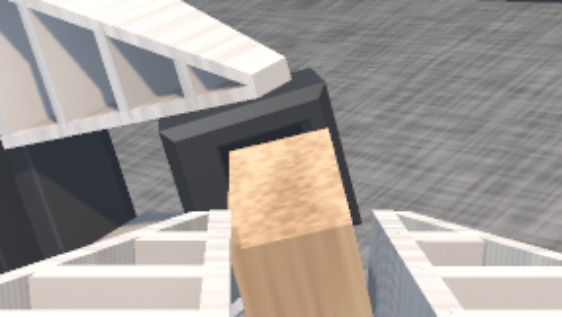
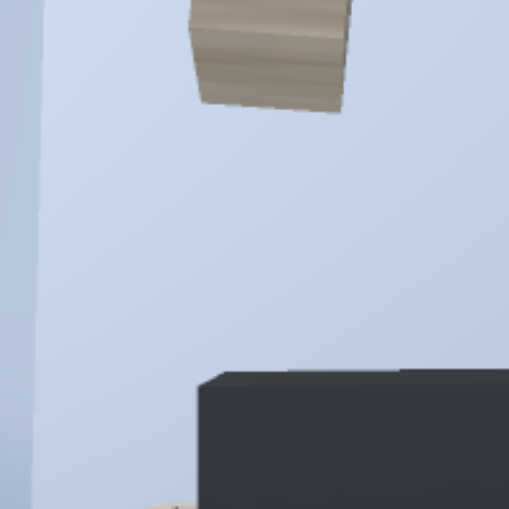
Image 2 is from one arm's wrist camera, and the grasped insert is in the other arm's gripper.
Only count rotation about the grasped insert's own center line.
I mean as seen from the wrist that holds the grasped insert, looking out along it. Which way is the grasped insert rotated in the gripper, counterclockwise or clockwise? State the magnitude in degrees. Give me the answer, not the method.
counterclockwise, 14 deg

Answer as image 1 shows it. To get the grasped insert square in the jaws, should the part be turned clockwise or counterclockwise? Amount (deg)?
clockwise, 14 deg

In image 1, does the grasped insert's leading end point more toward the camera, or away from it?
away
